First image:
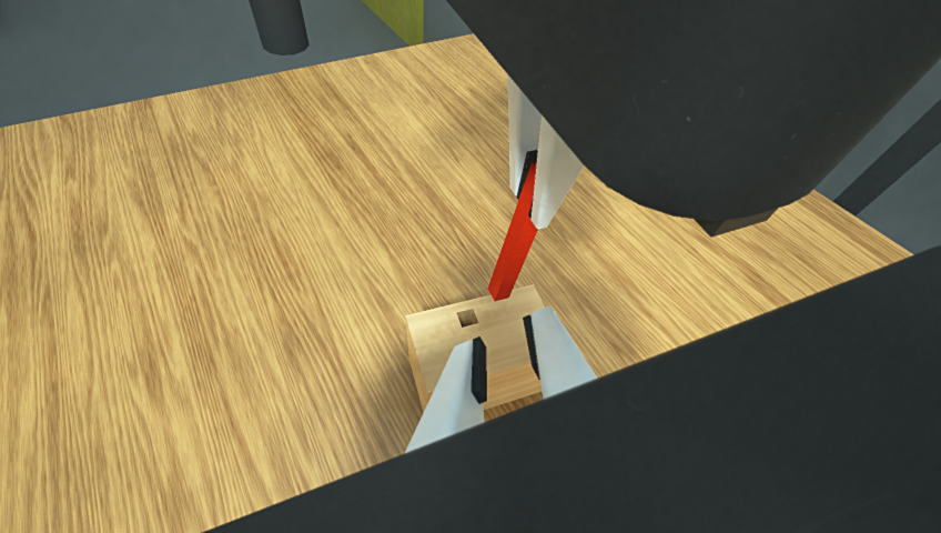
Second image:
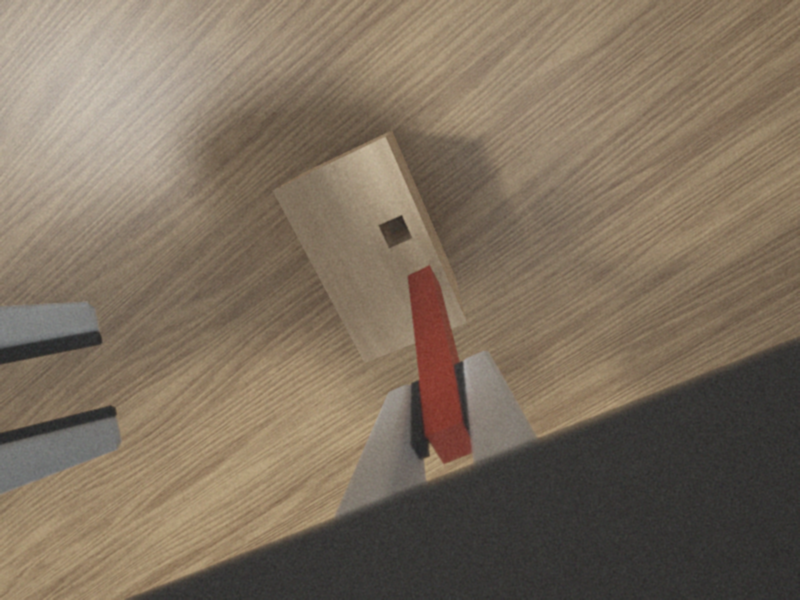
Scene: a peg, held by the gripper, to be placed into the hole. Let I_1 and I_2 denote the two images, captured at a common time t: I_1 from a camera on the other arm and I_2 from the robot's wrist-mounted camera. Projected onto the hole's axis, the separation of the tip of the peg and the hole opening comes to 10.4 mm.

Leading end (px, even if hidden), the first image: [498, 293]
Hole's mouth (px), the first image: [467, 317]
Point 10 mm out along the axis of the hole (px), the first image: [469, 307]
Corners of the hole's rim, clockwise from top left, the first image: [456, 312], [472, 308], [478, 323], [461, 327]
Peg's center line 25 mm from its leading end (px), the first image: [510, 260]
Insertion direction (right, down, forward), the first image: [-0.08, 0.61, 0.79]
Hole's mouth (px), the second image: [395, 231]
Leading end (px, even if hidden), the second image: [423, 279]
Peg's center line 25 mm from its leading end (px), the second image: [430, 315]
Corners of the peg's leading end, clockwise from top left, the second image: [409, 275], [429, 265], [438, 283], [418, 293]
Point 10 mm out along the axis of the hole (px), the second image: [394, 239]
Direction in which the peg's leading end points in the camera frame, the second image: [-0.03, -0.44, 0.90]
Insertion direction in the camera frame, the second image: [0.03, -0.36, 0.93]
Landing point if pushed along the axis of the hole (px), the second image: [423, 270]
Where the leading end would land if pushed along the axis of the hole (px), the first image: [495, 304]
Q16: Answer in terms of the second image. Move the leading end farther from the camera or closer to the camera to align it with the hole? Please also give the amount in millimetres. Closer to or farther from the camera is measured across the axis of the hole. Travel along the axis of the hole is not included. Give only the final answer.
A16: 13.3 mm closer
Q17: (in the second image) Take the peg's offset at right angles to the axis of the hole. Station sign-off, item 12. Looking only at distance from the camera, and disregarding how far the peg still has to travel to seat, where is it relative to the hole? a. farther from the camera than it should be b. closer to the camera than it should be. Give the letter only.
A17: a
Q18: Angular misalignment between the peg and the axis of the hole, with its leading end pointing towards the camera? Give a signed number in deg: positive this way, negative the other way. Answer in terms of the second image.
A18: 5
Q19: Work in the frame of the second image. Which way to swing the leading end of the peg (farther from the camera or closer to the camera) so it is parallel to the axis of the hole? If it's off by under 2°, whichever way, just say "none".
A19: Farther
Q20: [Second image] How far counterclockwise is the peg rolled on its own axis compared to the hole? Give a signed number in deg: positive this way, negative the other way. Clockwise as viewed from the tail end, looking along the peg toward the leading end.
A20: 3
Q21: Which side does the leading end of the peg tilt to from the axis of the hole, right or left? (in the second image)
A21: Left
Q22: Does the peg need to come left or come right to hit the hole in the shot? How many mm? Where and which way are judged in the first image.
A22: Left, 12.6 mm
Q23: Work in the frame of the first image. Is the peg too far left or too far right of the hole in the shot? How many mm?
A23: Right, 12.6 mm
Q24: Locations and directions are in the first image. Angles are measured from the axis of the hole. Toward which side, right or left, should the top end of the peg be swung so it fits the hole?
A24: left
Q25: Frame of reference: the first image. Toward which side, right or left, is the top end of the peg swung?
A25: right
